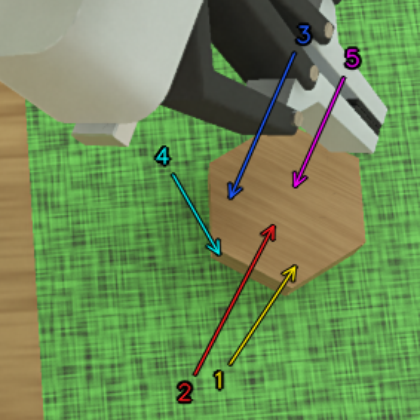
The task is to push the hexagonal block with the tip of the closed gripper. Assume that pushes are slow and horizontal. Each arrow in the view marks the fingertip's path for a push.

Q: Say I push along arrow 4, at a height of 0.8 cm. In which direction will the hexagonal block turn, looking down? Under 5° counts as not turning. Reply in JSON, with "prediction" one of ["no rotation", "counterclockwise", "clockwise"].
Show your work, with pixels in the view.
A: The push goes from (173, 174) to (218, 253).
In the view, it goes mostly down.
The center of mass is at (283, 208).
The push's line passes left of the center of mass.
Pushing down, left of the center of mass, turns it counterclockwise.
Answer: {"prediction": "counterclockwise"}
